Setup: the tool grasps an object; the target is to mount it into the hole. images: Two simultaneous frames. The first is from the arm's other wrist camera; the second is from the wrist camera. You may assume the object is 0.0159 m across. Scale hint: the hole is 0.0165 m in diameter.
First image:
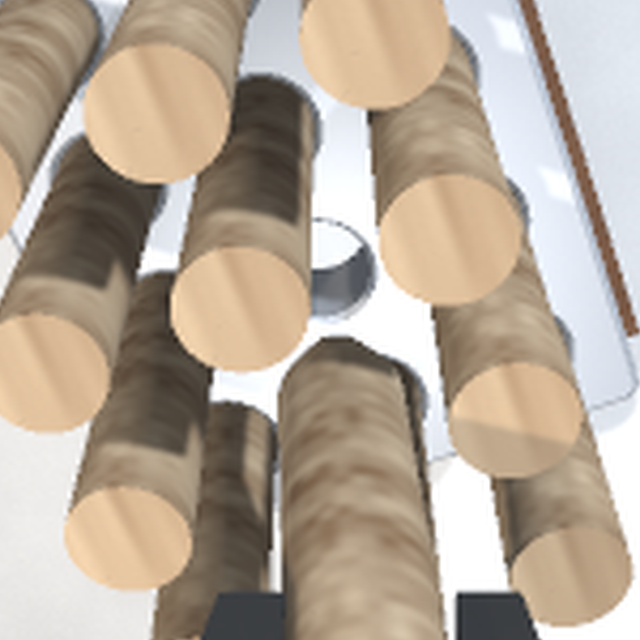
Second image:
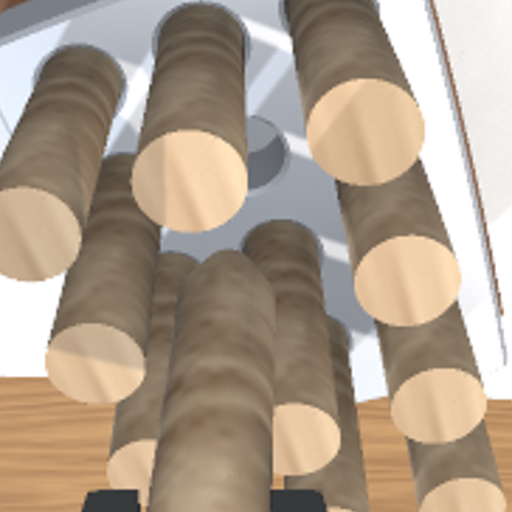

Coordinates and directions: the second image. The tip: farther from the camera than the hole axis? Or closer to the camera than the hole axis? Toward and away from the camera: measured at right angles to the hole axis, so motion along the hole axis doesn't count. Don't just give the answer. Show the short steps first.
The second image: tip at (228,270), hole at (243,156)
The first image: tip at (337,363), hole at (317,273)
Let g be the gap along the axis, d the offset away from the second image's camera, and s the offset to the right in the second image
s ≈ -2.8 mm
In the second image it looks 19.6 mm out along the axis: 0.42 g + 0.91 d + 0.01 s = 19.6
In the first image it looks 11.8 mm out along the axis: 0.43 g - 0.9 d + 0.04 s = 11.8
Solving: g = 37.1 mm, d = 4.5 mm
=> farther

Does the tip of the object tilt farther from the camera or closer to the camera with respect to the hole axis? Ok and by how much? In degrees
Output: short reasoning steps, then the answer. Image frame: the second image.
Tip at (228,270)
50 mm back along its center line: (212,473)
If it were straight, that would be at (226,470)
The difference has a component of 4.1 px farther from the camera
At about 5.52 px/mm, that's 4.1 / 5.52 = 0.7 mm
Its back end leans asin(0.7 / 50) = 1° that way, so its tip points closer to the camera
=> closer, 1°

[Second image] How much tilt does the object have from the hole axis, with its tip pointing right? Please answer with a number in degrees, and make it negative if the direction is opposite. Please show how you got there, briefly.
Tip at (228,270)
50 mm back along its center line: (212,473)
If it were straight, that would be at (226,470)
The difference has a component of 14.0 px left
At about 7.57 px/mm, that's 14.0 / 7.57 = 1.8 mm
Its back end leans asin(1.8 / 50) = 2° that way, so its tip points right
=> 2
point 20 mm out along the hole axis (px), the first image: (317,333)
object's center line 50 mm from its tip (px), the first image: (360,589)
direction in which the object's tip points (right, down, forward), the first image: [-0.06, -0.34, 0.94]
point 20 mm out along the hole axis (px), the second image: (244,202)
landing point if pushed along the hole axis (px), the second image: (229,175)
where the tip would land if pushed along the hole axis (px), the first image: (335,247)
